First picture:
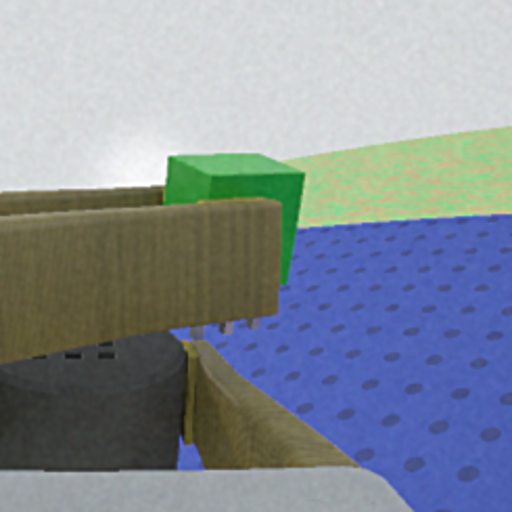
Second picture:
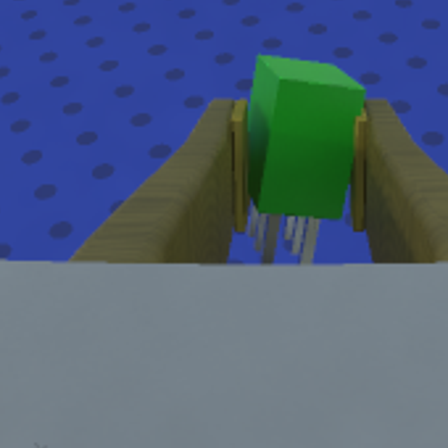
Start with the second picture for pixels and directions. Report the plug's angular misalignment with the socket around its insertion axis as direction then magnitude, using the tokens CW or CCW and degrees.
CCW 23.8
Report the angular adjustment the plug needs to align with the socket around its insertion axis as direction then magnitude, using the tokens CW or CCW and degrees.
CW 23.8
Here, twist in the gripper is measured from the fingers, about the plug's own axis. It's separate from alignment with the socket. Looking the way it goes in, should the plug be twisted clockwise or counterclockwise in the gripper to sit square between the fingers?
It should be twisted clockwise in the gripper.
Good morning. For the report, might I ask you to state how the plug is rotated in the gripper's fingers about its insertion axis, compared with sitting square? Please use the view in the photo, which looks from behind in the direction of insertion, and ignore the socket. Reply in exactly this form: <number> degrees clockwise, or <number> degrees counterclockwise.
12.2 degrees counterclockwise
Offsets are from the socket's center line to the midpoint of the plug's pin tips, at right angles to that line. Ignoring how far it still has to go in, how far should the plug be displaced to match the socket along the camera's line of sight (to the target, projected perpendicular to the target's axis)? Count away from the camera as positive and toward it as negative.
-32.3 mm
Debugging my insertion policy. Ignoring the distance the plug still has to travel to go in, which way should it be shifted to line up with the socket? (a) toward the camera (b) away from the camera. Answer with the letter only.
a
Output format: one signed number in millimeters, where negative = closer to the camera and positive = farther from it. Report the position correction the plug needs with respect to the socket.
-32.3
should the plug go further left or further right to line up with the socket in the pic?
further left
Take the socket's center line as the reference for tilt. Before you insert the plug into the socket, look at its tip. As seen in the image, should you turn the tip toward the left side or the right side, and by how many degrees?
The right side, 7.1 degrees
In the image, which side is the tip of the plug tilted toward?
Left
